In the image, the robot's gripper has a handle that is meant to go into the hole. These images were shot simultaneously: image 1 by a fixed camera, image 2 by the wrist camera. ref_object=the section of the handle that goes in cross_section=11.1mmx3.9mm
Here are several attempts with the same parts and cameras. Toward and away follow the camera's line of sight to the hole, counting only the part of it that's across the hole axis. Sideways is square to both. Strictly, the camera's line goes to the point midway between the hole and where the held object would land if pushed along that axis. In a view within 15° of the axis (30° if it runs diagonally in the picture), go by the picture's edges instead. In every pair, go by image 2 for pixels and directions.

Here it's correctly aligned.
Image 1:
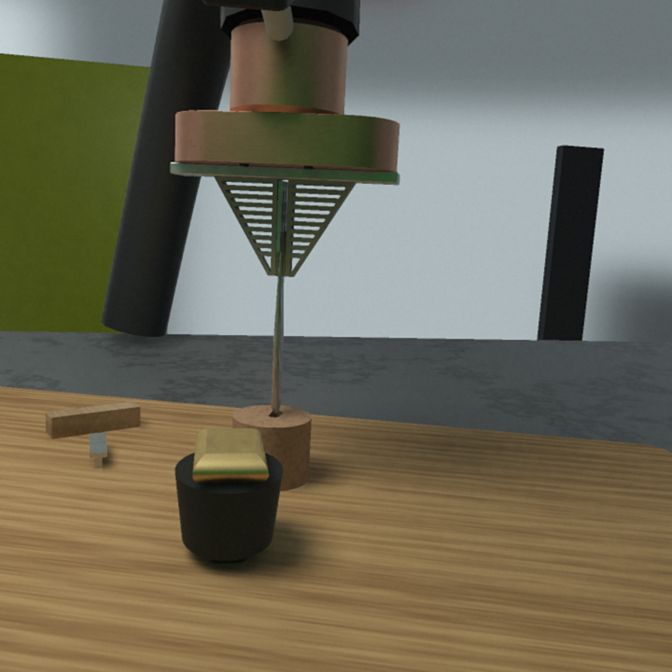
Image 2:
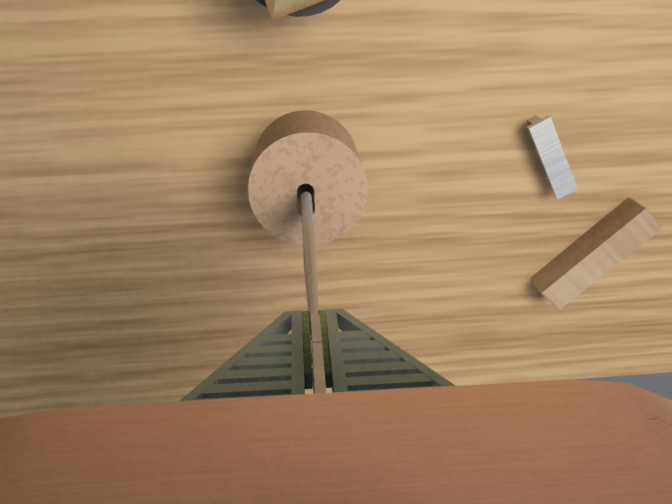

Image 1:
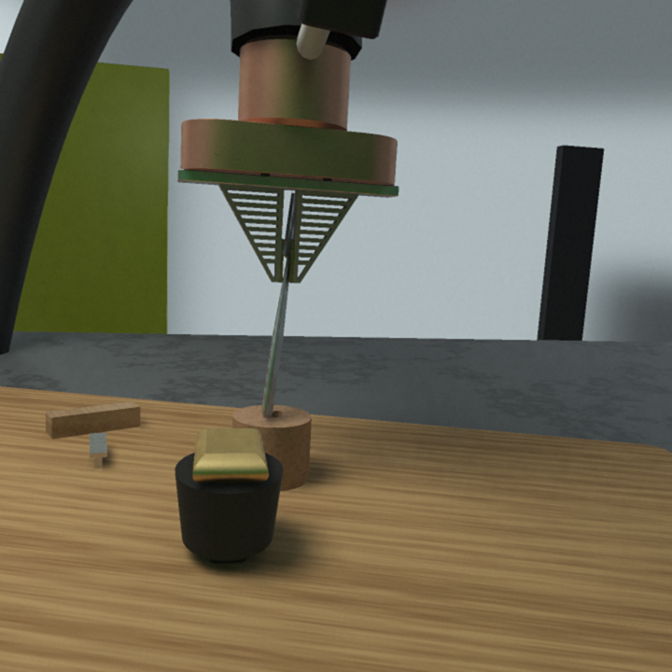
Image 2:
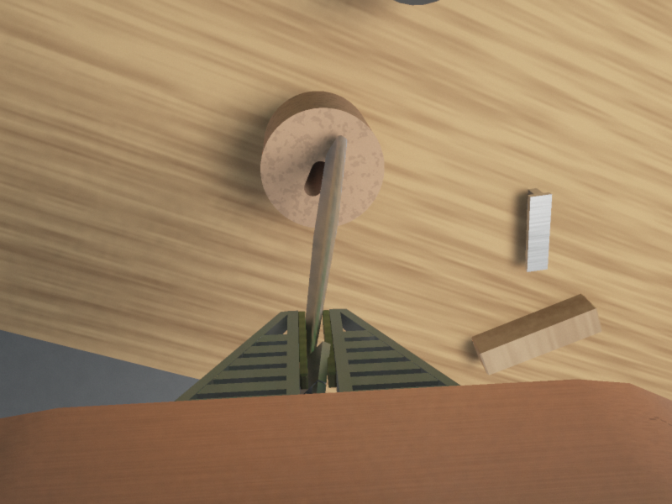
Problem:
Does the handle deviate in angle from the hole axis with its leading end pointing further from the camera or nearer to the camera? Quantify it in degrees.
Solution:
17° nearer

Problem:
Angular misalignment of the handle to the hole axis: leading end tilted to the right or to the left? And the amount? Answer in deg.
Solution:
13° right

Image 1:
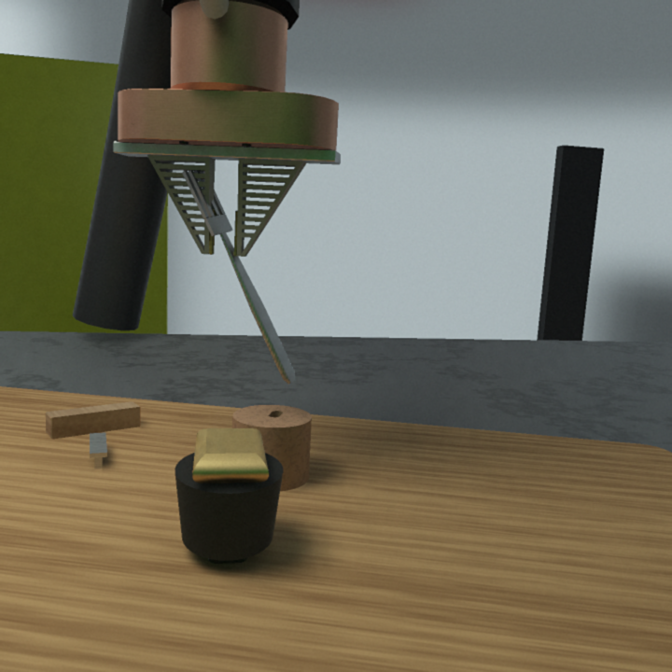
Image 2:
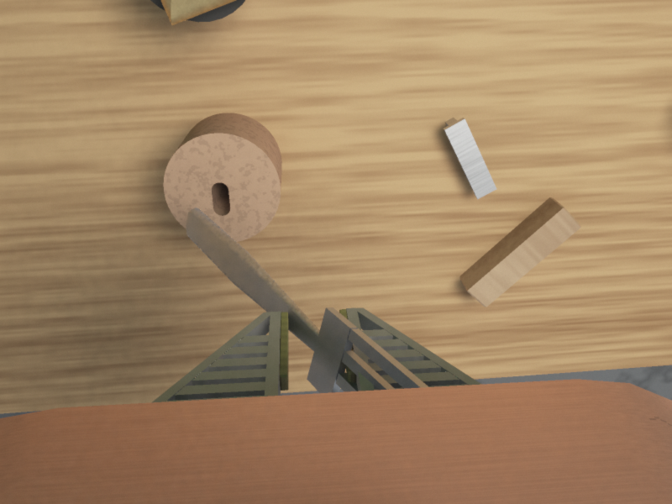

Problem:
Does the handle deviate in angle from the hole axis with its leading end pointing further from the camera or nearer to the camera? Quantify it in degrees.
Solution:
13° further

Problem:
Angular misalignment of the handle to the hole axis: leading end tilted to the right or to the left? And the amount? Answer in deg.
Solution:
25° left

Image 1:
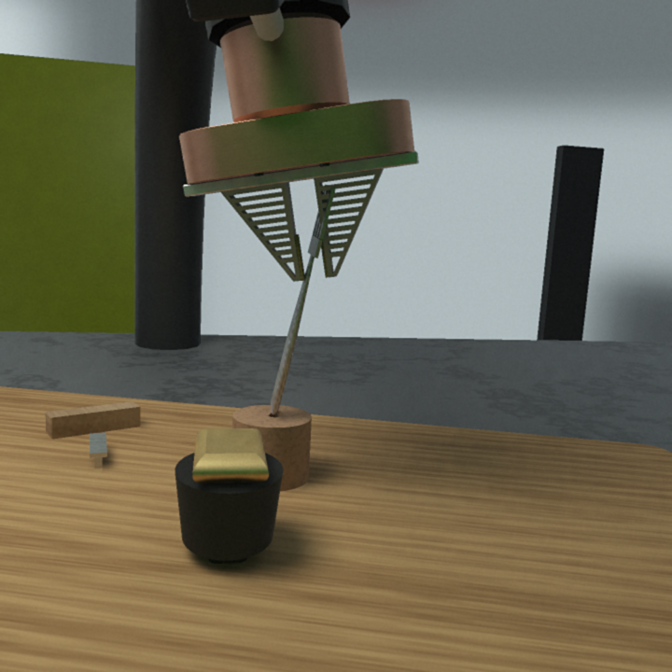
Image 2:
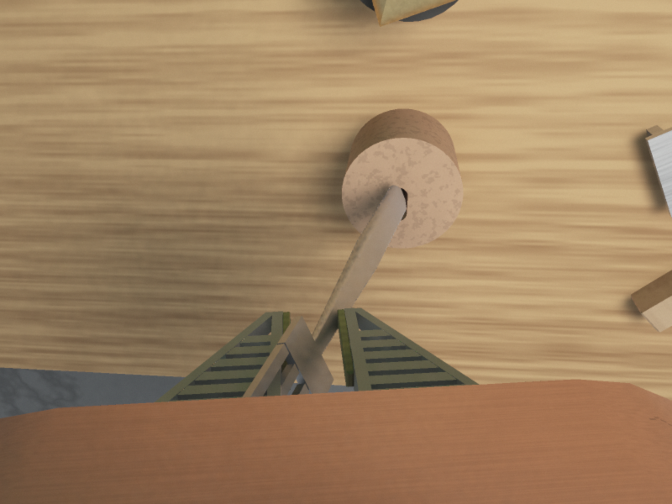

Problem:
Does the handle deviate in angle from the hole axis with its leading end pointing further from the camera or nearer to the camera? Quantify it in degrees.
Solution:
1° further

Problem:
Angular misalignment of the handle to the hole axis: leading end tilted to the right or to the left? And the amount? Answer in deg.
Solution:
12° right

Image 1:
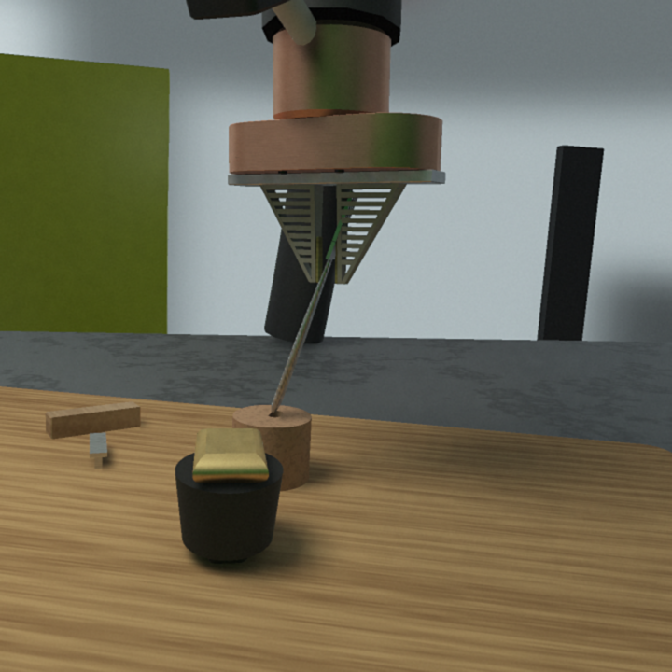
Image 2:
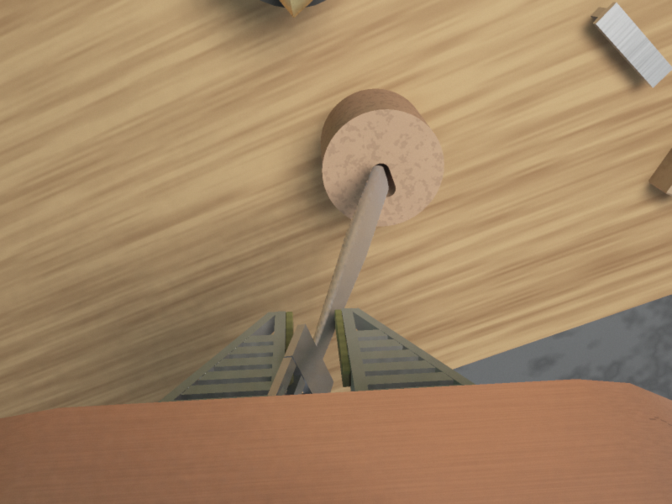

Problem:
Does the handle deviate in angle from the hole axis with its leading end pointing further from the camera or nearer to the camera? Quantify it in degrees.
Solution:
2° nearer

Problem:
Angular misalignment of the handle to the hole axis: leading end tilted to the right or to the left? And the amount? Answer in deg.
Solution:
18° right
